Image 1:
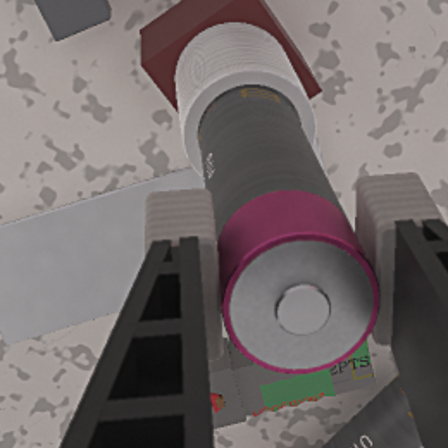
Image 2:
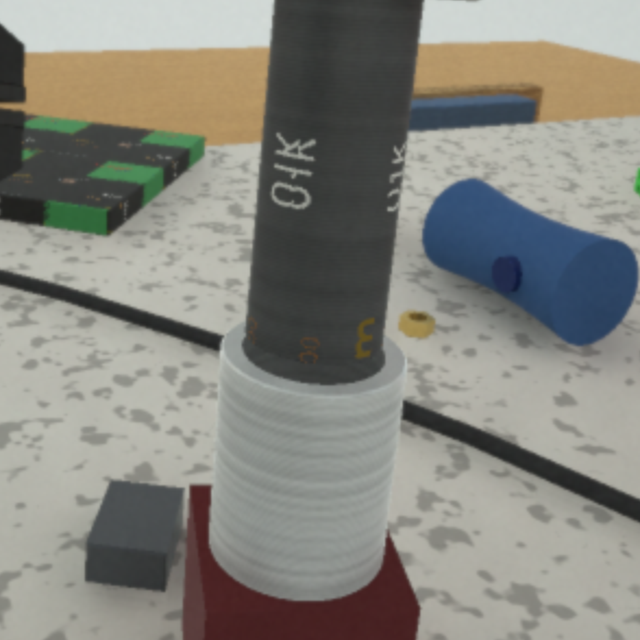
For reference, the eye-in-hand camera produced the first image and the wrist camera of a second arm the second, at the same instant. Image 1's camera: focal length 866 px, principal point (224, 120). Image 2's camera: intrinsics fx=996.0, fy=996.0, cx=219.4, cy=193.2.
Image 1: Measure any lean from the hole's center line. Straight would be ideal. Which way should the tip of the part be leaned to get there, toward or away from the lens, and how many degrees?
Toward the lens, 5°
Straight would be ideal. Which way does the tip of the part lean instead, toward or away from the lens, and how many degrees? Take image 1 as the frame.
Away from the lens, 5°
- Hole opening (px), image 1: (249, 133)
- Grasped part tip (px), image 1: (249, 136)
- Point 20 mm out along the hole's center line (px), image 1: (262, 175)
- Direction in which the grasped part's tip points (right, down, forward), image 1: [-0.07, -0.30, 0.95]
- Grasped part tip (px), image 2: (313, 339)
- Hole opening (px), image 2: (313, 350)
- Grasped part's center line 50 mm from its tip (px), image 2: (347, 8)
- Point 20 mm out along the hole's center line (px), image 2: (325, 227)
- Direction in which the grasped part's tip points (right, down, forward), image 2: [-0.08, 0.97, 0.22]
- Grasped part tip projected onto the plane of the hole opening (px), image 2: (312, 349)
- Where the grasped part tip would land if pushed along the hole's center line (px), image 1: (248, 132)
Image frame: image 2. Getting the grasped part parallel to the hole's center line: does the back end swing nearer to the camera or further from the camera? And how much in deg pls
Nearer, 5 deg
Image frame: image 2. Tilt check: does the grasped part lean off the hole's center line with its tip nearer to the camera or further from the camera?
Nearer
